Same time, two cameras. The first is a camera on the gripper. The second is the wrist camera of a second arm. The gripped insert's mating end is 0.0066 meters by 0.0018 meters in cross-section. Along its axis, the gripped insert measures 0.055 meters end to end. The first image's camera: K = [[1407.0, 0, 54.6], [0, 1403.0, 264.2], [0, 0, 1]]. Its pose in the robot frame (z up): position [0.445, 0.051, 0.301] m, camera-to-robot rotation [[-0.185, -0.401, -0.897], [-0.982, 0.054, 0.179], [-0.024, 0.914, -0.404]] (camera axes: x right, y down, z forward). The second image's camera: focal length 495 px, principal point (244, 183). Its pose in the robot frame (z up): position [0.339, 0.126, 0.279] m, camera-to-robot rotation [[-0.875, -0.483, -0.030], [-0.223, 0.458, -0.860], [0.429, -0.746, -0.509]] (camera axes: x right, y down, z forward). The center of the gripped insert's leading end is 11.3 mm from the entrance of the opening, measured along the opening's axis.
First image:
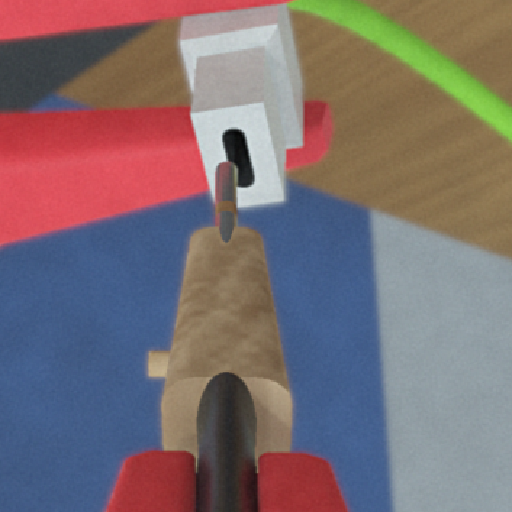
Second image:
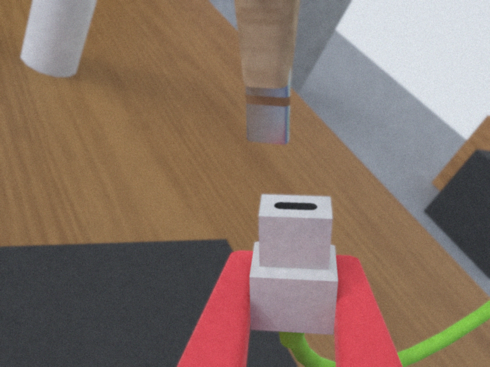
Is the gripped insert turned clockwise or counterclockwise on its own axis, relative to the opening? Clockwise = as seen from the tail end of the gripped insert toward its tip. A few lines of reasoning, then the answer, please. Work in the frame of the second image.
Across its tip, its midline runs from (247, 138) to (288, 143)
Matched to the opening, that would run from (246, 140) to (289, 141)
So it's rolled about 11° clockwise
=> clockwise

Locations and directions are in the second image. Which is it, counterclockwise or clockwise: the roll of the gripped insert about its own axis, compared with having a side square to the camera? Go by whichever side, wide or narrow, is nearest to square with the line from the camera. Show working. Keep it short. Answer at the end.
Across its tip, its midline runs from (247, 138) to (288, 143)
Square to the camera, that would run from (246, 141) to (289, 140)
So it's rolled about 15° clockwise
=> clockwise

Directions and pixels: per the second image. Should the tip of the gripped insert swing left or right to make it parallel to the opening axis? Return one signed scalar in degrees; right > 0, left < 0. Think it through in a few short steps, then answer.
Tip at (267, 140)
10 mm back along its center line: (267, 75)
If it were straight, that would be at (267, 76)
The difference has a component of 0.1 px right
At about 7.09 px/mm, that's 0.1 / 7.09 = 0.0 mm
Its tail end leans asin(0.0 / 10) = 0° that way
=> 0

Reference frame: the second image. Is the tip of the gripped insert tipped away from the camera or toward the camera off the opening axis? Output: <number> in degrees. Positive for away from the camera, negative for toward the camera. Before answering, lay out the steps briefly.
Tip at (267, 140)
10 mm back along its center line: (267, 75)
If it were straight, that would be at (267, 76)
The difference has a component of 0.9 px away from the camera
At about 2.13 px/mm, that's 0.9 / 2.13 = 0.4 mm
Its tail end leans asin(0.4 / 10) = 2° that way, so its tip points toward the camera
=> -2

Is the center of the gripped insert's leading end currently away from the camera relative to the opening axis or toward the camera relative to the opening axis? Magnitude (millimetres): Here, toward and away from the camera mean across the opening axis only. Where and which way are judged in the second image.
away, 0.3 mm
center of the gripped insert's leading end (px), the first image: (226, 191)
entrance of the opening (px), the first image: (238, 158)
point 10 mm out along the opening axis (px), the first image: (235, 223)
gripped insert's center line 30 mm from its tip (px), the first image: (226, 445)
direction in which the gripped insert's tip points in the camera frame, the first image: [0.09, -0.63, 0.77]
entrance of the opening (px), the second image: (295, 206)
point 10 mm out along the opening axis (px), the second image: (297, 149)
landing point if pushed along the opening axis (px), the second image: (267, 204)
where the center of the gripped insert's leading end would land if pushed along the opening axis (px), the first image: (230, 118)

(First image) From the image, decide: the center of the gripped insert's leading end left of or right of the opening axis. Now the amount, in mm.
left, 0.9 mm

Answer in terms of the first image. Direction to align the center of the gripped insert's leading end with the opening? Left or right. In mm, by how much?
right, 0.9 mm
